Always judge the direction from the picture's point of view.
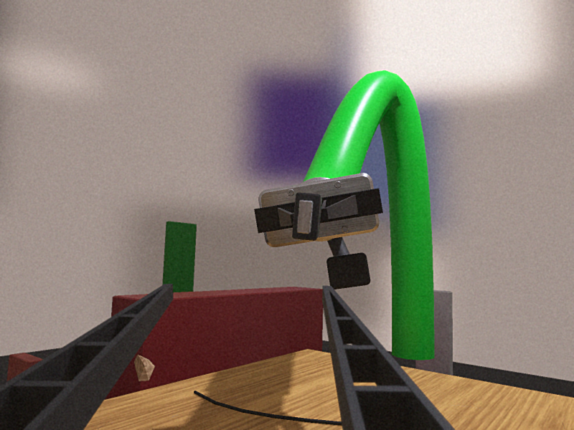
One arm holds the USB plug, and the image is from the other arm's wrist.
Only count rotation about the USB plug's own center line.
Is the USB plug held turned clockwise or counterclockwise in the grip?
Clockwise

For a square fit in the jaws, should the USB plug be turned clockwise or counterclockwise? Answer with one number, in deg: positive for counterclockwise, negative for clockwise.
14
